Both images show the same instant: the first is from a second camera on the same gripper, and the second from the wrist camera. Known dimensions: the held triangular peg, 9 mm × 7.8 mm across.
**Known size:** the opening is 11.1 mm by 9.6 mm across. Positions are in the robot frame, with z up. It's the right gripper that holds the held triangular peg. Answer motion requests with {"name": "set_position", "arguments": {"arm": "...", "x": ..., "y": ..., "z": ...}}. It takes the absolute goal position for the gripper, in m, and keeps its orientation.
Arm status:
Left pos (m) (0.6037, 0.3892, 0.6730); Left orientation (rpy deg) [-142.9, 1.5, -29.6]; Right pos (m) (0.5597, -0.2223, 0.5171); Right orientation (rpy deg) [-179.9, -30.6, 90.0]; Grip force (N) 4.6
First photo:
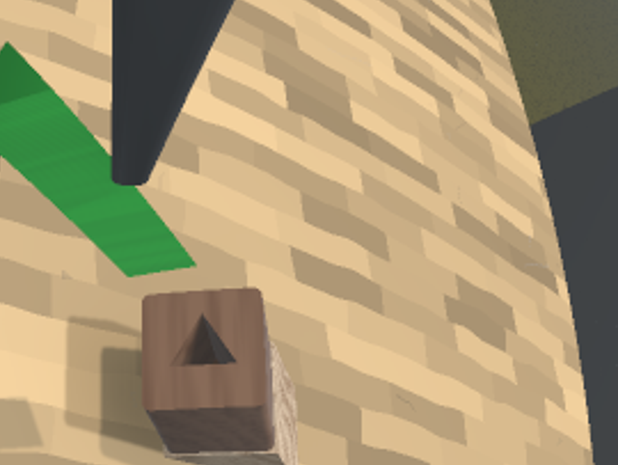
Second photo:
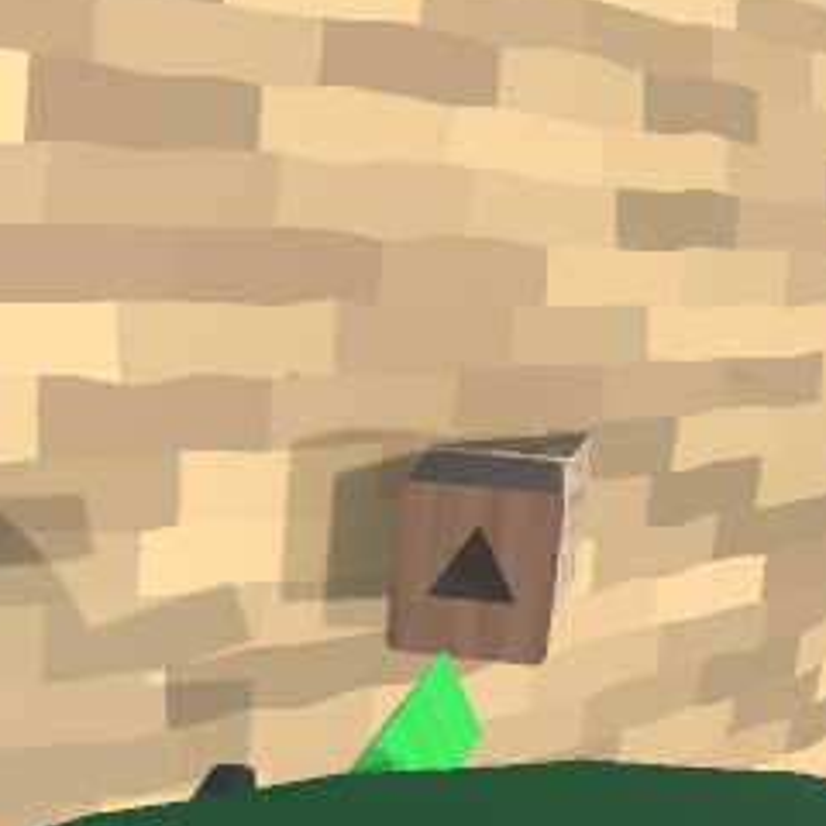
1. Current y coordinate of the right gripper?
-0.2223 m
